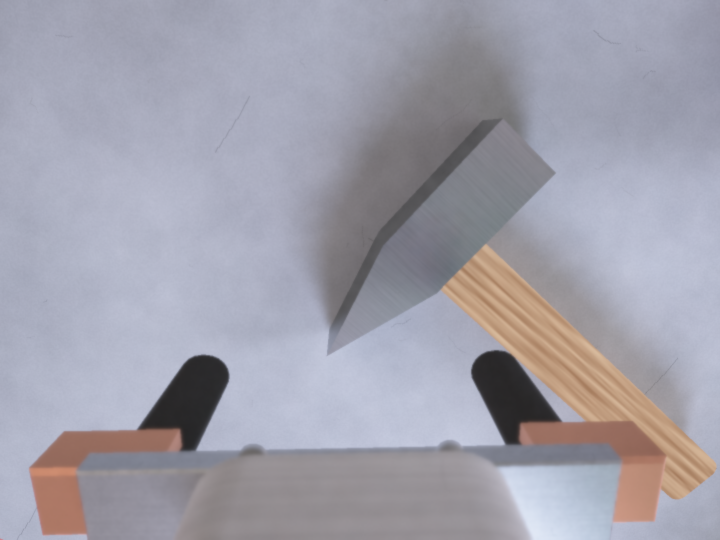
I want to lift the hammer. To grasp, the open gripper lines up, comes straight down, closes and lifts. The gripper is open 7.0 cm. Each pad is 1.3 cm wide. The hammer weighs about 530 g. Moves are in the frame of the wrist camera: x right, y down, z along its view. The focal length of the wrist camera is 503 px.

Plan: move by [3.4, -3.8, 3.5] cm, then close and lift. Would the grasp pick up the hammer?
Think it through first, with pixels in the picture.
Open fingertips: [351, 249] and [545, 246]
Their height above the table: 3.0 cm
Way in: clear.
Between the pads: nothing. They close 0.2 cm short of it.
Answer: No

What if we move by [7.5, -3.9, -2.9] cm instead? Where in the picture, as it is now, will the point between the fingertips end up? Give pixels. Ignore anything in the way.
[671, 232]

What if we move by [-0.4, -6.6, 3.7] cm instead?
[342, 169]

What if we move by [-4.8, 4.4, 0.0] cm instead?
[184, 525]

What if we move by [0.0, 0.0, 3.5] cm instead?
[352, 353]

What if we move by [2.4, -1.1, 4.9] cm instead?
[413, 319]

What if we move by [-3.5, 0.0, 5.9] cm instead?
[268, 343]

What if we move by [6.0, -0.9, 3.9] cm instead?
[515, 326]

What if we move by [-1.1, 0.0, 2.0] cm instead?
[318, 360]
